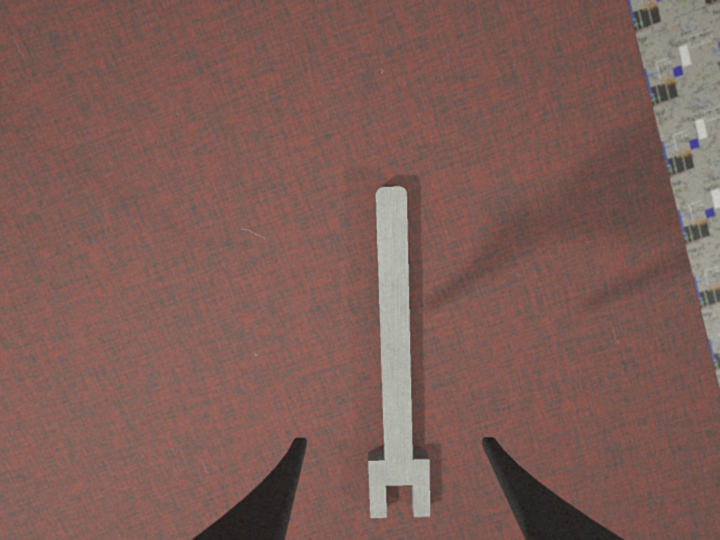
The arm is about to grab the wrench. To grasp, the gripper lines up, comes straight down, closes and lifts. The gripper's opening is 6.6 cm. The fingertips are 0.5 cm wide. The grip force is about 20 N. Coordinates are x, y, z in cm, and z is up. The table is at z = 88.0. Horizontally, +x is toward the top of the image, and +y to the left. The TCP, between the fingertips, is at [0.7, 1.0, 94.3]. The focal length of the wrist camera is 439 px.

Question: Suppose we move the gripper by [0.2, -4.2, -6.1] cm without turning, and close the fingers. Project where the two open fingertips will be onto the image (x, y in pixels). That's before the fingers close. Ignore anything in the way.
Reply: [403, 375] and [532, 374]

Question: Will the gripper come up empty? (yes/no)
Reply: yes

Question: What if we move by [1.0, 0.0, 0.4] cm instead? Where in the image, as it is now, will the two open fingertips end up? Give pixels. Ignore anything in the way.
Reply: [305, 421] and [485, 421]

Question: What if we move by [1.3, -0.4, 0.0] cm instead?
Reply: [318, 410] and [495, 409]

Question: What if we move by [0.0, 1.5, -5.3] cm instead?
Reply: [291, 383] and [424, 382]

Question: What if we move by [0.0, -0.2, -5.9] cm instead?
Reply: [326, 379] and [455, 378]

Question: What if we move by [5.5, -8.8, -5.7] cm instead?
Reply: [501, 275] and [639, 274]

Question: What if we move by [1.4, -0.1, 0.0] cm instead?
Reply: [309, 406] and [486, 406]

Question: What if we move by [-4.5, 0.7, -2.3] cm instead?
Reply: [301, 505] and [448, 505]

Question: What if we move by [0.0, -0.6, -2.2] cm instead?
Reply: [328, 414] and [483, 414]
